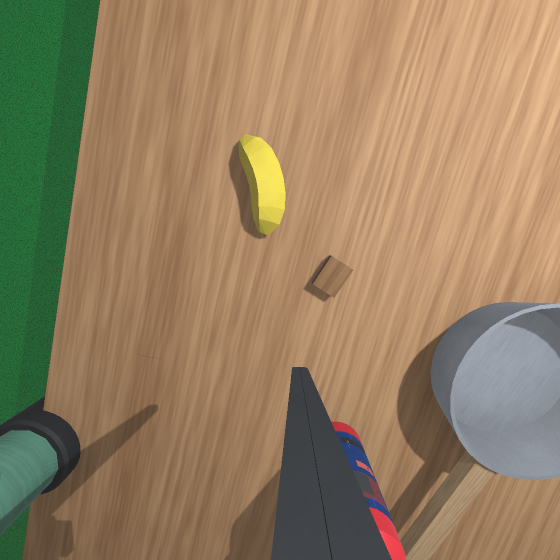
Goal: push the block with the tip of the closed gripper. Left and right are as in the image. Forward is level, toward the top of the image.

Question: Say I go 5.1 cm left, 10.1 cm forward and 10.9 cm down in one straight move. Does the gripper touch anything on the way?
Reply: No
